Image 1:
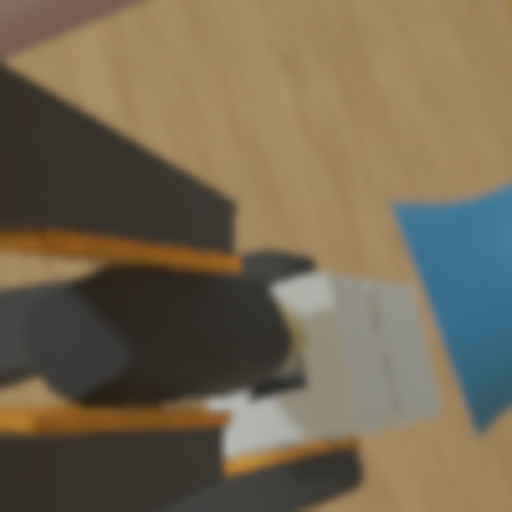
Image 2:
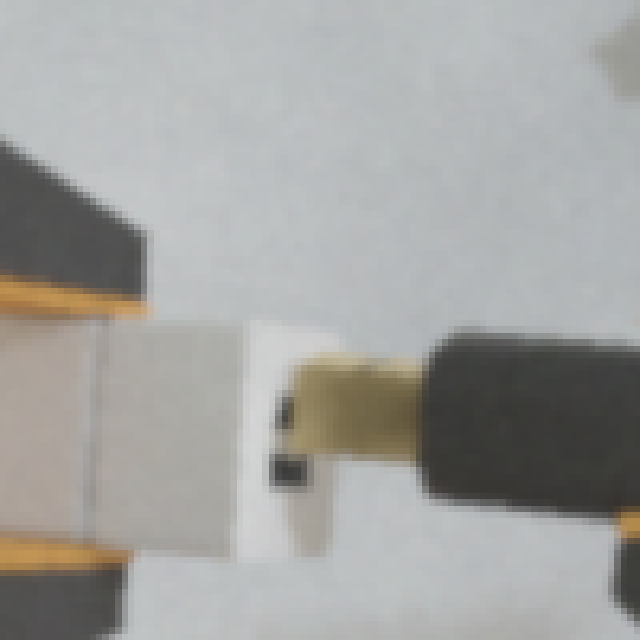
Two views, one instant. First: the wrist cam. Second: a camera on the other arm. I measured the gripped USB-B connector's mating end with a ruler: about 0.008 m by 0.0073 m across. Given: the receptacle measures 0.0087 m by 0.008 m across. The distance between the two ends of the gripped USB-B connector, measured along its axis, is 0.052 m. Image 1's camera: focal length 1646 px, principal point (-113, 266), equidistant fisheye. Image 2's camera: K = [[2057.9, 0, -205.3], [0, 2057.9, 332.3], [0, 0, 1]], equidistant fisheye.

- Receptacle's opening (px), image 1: (272, 365)
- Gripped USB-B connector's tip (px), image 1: (272, 334)
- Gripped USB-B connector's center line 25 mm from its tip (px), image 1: (191, 335)
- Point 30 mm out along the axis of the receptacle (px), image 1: (156, 363)
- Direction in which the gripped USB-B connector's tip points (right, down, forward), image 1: [0.57, 0.03, 0.82]
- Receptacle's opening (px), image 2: (291, 443)
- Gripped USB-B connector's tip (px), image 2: (308, 399)
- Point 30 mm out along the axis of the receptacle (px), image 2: (636, 463)
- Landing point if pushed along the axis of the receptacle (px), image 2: (300, 399)
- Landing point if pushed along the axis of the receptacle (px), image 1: (275, 334)
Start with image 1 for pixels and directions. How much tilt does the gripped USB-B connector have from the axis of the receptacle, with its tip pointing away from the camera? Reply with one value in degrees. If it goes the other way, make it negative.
4
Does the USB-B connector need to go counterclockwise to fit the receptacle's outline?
No
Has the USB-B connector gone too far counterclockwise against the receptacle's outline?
Yes
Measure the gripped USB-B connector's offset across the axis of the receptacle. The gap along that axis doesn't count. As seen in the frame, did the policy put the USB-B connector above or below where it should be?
Above
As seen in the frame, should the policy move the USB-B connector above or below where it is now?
Below
